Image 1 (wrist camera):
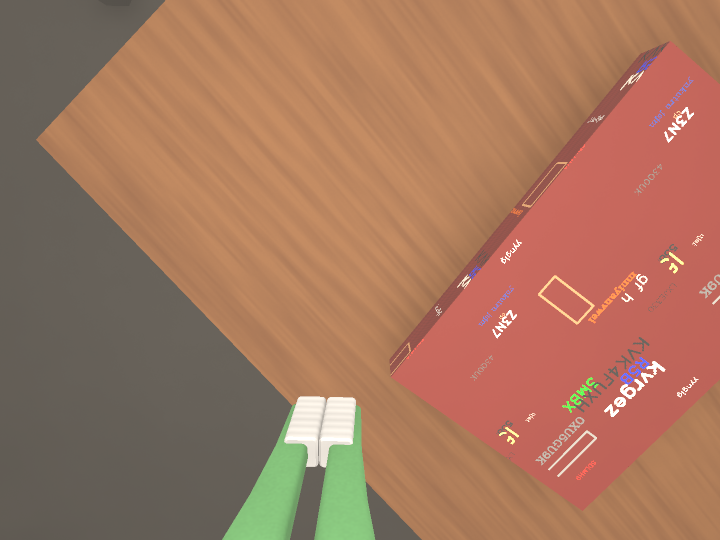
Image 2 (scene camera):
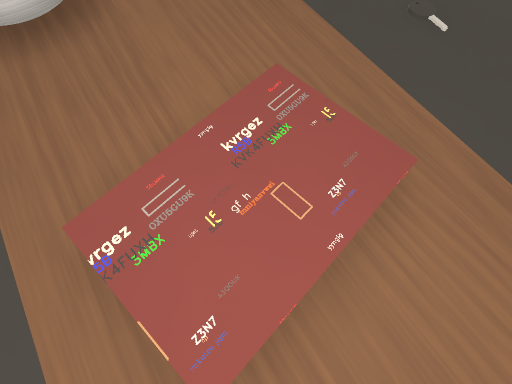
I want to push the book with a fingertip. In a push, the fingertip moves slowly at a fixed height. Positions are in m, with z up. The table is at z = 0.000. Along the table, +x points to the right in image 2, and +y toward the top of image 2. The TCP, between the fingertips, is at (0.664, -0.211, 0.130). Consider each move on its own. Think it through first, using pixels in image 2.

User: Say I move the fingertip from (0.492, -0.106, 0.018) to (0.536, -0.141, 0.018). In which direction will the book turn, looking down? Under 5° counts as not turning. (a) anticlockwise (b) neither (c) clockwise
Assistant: Center of mass: (251, 198)
Path: (202, 100) to (258, 137)
Looking along the push, its line passes 0.040 m left of the center of mass.
Pushing on the left turns it clockwise.
Answer: c

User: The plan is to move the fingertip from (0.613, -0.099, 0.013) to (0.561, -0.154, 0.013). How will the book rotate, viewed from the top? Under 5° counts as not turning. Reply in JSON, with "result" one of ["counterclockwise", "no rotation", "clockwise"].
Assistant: Center of mass: (251, 198)
Path: (351, 98) to (291, 154)
Looking along the push, its line passes 0.002 m right of the center of mass.
That leaves almost no lever to turn it.
Answer: {"result": "no rotation"}
